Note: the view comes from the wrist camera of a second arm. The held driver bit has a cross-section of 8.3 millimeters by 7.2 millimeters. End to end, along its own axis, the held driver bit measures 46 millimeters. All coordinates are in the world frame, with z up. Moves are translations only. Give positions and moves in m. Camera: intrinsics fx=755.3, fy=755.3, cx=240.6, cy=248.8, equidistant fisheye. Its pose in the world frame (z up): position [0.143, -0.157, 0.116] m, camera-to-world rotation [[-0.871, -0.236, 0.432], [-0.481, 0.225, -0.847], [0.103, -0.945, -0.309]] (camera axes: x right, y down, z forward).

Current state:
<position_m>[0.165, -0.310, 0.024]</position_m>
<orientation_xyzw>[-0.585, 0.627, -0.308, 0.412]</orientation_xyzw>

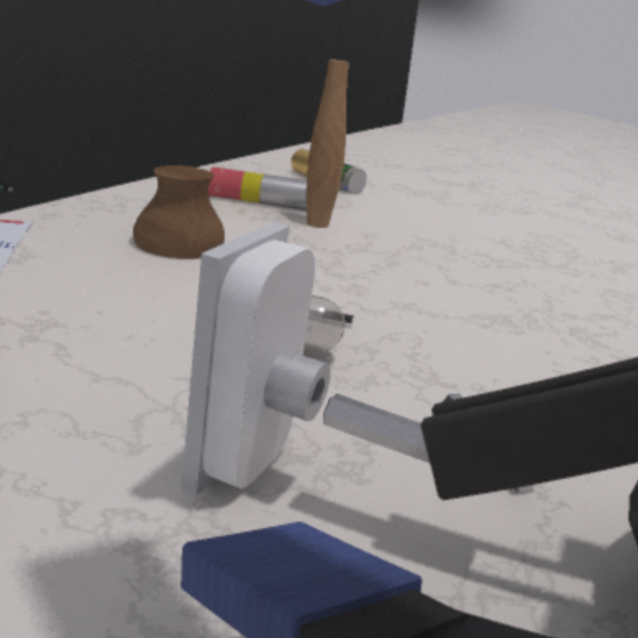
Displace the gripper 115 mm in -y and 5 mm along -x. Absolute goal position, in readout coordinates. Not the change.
[0.160, -0.425, 0.024]
